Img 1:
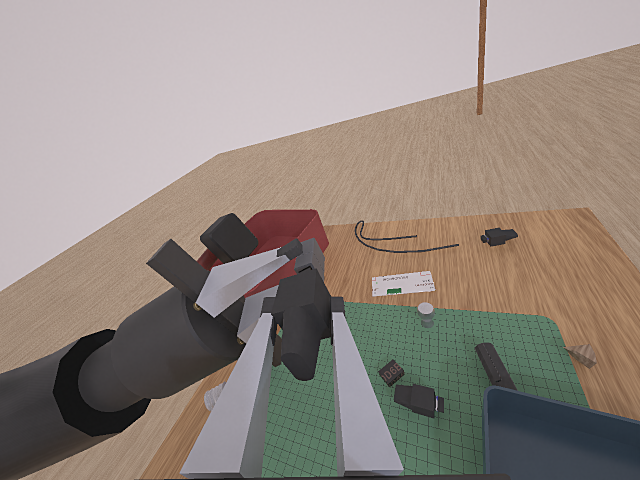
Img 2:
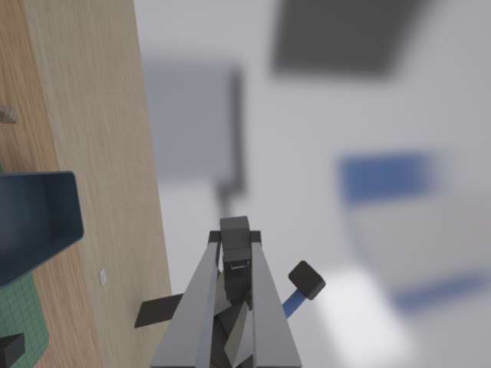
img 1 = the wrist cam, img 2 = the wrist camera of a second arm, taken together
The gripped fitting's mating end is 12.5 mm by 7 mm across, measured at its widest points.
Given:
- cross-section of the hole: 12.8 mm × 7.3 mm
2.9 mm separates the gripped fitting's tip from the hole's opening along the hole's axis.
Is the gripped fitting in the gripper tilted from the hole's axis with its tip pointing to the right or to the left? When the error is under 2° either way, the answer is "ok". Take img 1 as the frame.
ok
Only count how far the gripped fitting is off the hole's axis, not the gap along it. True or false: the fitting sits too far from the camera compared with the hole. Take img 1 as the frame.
False
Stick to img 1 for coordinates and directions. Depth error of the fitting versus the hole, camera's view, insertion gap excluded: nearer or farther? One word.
nearer
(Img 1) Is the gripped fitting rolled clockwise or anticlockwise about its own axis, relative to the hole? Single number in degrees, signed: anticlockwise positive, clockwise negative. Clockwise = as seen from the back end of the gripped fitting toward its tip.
-2
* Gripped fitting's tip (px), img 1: (308, 278)
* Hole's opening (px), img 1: (309, 276)
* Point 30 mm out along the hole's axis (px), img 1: (303, 325)
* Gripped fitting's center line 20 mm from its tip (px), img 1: (305, 308)
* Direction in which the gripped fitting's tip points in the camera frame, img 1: [0.04, -0.53, 0.85]
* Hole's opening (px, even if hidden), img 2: (236, 253)
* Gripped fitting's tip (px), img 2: (238, 255)
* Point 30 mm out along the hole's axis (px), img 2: (238, 284)
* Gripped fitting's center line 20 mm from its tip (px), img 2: (240, 276)
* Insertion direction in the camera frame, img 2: [-0.02, -0.87, -0.49]
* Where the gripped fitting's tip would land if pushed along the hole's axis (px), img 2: (238, 252)
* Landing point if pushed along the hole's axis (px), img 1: (309, 274)
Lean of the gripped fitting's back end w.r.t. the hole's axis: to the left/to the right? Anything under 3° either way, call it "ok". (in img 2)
ok
